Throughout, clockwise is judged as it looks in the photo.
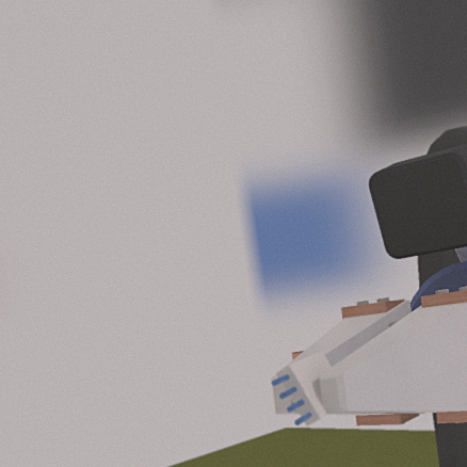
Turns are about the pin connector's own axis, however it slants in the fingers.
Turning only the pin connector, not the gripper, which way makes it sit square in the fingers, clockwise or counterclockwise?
clockwise
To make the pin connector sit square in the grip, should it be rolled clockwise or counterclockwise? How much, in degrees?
clockwise, 23°
